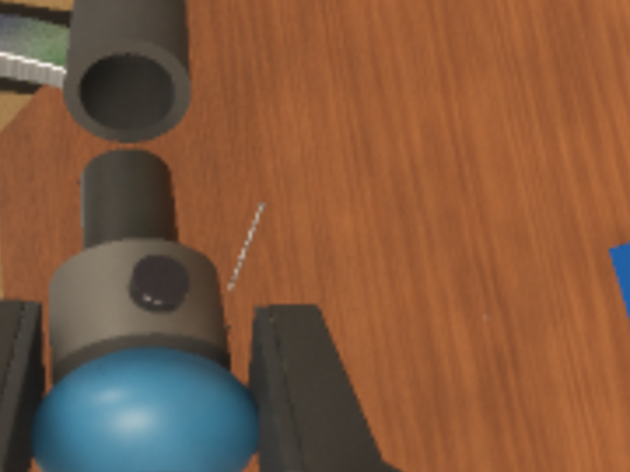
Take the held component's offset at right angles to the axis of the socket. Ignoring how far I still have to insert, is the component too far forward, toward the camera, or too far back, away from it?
It's too far back.

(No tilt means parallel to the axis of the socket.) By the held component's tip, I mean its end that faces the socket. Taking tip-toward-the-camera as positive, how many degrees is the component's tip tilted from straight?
9 degrees

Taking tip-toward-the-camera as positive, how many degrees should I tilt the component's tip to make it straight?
-9 degrees

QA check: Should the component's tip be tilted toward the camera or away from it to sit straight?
The tip should be tilted 9° away from the camera.

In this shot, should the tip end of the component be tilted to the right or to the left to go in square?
It should be tilted to the right.
